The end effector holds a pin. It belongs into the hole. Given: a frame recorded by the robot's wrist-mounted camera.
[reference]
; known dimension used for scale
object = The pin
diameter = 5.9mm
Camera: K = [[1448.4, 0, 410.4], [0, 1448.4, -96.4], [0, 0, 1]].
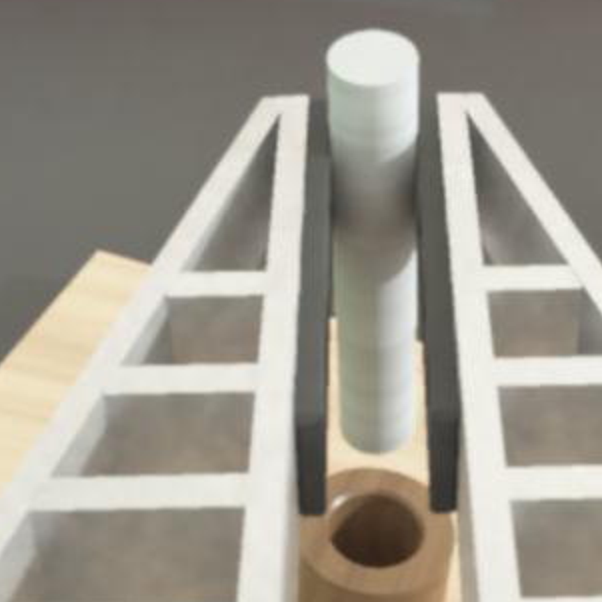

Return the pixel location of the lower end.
(377, 423)
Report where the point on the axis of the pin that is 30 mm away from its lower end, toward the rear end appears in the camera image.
(373, 122)
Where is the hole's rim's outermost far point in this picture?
(379, 492)
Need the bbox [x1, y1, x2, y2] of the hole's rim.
[327, 491, 421, 565]
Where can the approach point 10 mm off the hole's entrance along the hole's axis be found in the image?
(388, 425)
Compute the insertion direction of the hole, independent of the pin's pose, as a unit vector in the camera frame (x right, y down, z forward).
[-0.11, 0.92, 0.38]
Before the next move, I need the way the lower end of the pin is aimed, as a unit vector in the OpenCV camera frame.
[0.00, 0.86, 0.51]
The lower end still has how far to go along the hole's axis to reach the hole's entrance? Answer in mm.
6.5 mm
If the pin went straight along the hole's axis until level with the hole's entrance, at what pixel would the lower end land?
(368, 487)
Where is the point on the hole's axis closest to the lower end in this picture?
(383, 462)
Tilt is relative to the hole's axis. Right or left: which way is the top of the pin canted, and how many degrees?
Left, 5 degrees
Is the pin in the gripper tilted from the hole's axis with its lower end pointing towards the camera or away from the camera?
away
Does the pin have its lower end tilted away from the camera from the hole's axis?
yes
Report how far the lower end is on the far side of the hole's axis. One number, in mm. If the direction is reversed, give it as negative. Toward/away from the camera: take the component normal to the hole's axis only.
3.9
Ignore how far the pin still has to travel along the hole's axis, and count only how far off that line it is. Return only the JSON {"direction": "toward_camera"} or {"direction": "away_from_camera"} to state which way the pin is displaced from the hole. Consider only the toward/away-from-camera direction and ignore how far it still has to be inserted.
{"direction": "away_from_camera"}
